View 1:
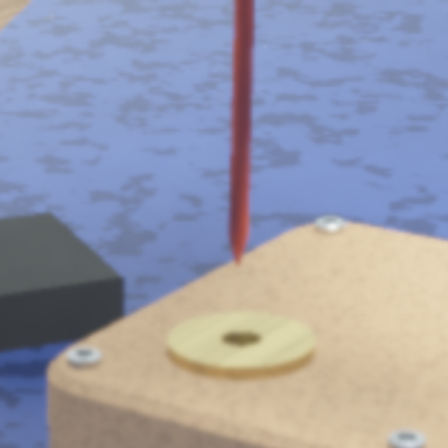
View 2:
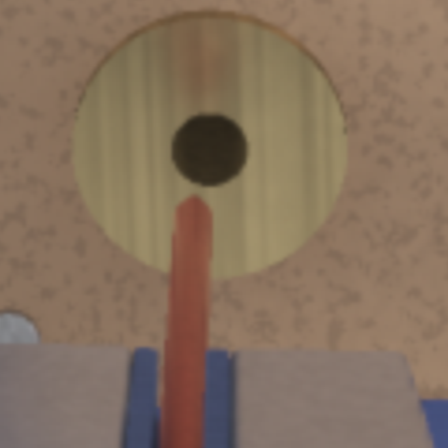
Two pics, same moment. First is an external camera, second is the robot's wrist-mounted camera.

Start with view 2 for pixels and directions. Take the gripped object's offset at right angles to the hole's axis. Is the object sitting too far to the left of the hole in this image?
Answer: Yes
